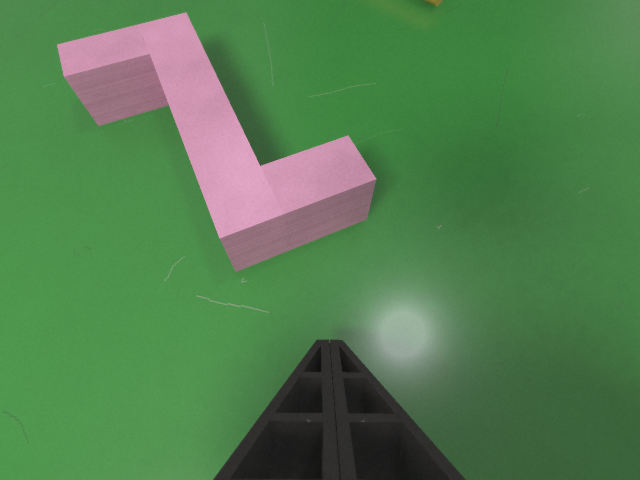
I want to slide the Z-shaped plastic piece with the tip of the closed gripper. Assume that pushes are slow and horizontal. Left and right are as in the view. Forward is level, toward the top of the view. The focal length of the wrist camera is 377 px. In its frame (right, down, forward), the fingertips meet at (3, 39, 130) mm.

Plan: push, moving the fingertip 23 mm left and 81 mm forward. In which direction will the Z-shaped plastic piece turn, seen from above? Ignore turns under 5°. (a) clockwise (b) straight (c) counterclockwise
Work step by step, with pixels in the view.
The push goes from (329, 354) to (274, 165).
In the view, it goes mostly up.
The center of mass is at (208, 130).
The push's line passes right of the center of mass.
Pushing up, right of the center of mass, turns it counterclockwise.
Answer: c

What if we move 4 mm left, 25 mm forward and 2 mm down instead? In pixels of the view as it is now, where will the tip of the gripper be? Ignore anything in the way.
(316, 287)

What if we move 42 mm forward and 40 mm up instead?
(331, 186)
